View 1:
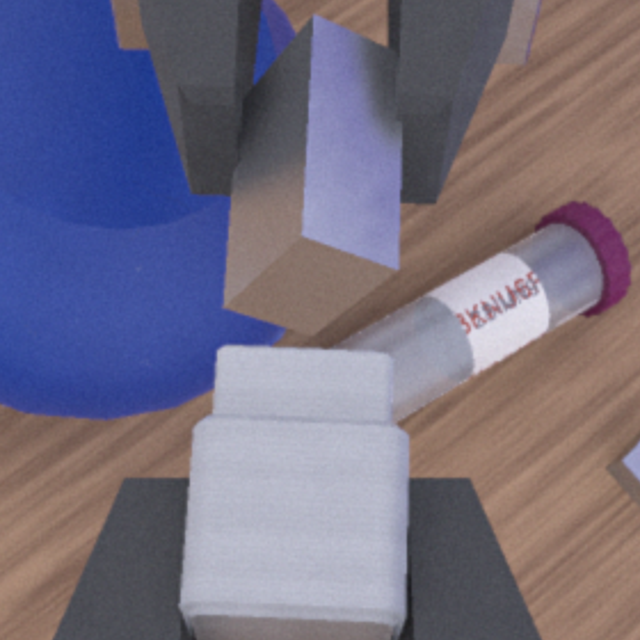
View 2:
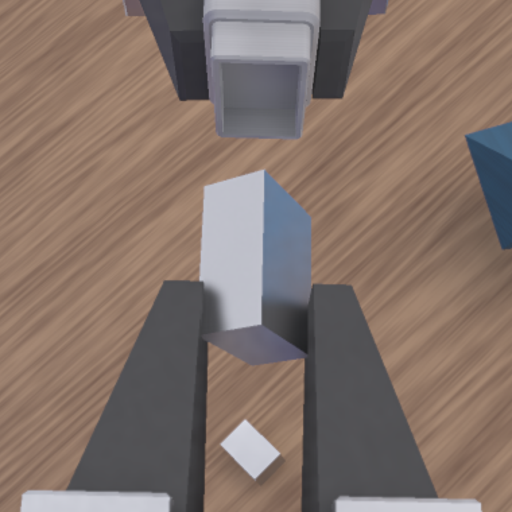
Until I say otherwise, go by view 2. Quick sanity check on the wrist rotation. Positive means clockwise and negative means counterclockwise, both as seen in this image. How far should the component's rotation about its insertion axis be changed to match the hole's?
30°

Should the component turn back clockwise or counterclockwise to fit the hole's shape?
clockwise

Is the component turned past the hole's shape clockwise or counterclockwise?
counterclockwise

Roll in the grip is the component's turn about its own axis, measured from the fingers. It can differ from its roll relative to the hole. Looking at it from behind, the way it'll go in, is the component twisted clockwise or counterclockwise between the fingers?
counterclockwise

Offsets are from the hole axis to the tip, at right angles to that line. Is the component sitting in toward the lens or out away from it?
out
